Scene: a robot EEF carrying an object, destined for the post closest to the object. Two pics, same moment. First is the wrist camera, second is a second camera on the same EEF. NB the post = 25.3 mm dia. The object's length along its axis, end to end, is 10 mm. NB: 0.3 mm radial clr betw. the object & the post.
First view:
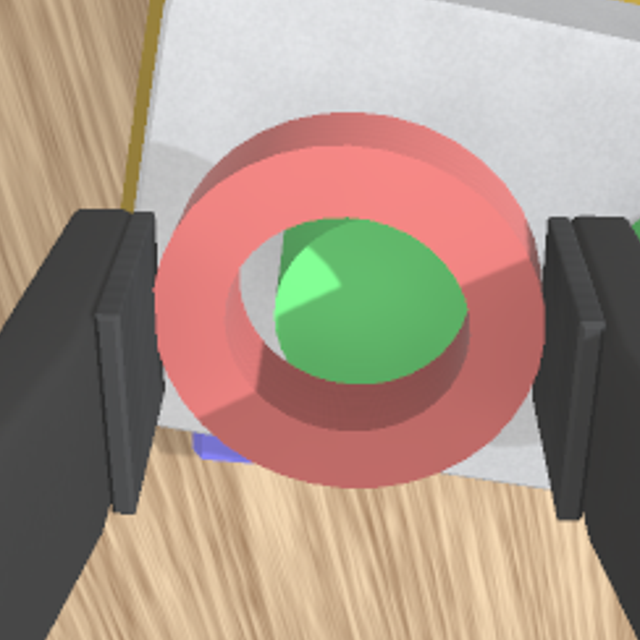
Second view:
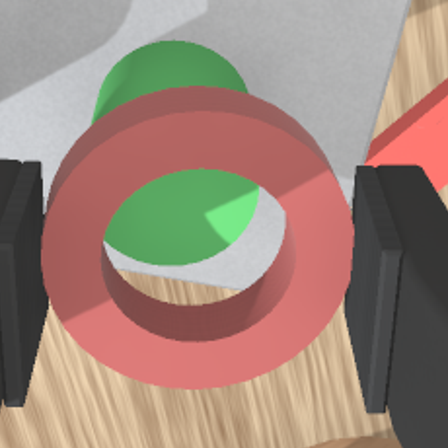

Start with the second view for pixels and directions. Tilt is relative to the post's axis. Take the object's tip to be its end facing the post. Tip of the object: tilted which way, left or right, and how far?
4° to the left

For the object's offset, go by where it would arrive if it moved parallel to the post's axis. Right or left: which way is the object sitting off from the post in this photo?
right

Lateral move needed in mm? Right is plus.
-4 mm

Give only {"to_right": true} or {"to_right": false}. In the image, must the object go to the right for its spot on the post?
{"to_right": false}

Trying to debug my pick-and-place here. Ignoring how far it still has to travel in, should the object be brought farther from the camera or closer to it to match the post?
Closer

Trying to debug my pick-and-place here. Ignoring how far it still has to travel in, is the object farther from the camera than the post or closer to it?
Farther
